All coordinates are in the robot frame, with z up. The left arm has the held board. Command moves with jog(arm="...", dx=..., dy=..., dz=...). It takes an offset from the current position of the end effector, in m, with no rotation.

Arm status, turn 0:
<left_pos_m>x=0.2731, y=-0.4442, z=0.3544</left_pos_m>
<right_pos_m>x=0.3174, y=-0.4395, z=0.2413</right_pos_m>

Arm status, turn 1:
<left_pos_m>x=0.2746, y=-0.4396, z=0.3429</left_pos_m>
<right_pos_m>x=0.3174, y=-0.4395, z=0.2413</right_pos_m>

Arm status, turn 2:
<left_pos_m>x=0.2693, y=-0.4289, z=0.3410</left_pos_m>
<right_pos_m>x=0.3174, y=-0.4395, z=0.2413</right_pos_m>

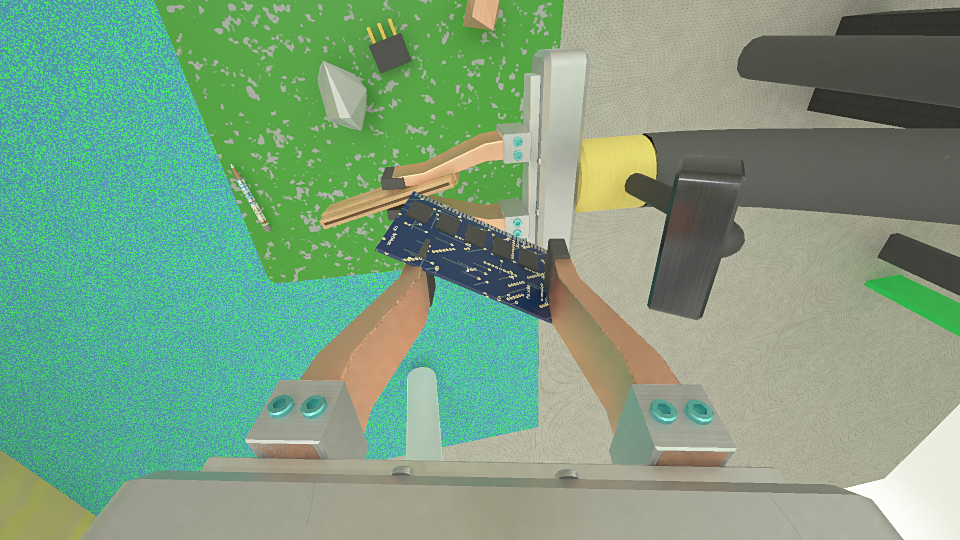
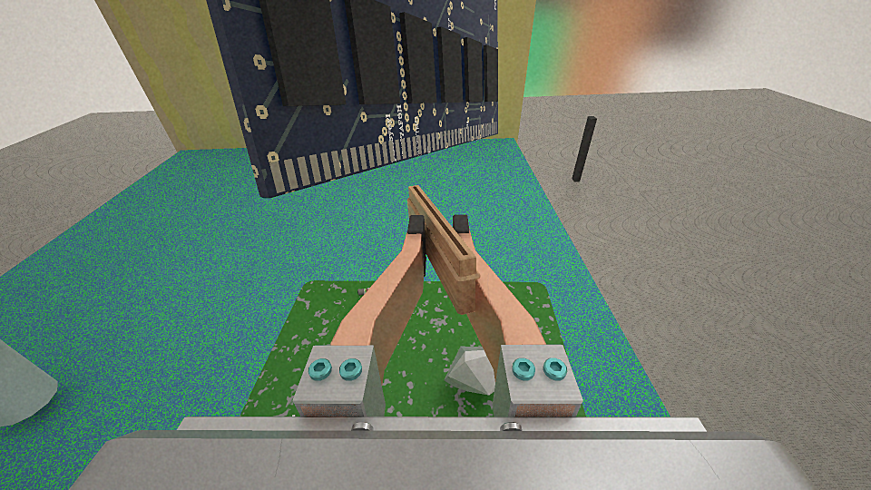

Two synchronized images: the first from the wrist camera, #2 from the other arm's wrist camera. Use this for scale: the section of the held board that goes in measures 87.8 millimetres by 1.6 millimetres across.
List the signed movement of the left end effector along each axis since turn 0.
x=-0.0038, y=0.0153, z=-0.0134
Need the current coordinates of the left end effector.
x=0.2693, y=-0.4289, z=0.3410
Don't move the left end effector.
jog(arm="left", dx=0.0000, dy=0.0000, dz=0.0000)
